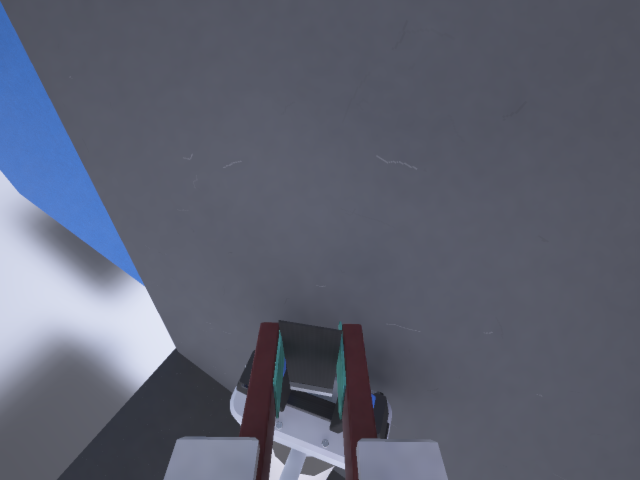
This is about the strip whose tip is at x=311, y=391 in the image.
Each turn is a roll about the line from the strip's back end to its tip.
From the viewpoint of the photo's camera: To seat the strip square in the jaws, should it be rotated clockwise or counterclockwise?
counterclockwise
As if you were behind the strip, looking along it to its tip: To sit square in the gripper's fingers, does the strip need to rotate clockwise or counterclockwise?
counterclockwise
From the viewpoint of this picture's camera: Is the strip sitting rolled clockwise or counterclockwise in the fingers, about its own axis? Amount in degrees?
9° clockwise
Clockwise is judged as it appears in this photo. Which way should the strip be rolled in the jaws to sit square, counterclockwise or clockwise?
counterclockwise
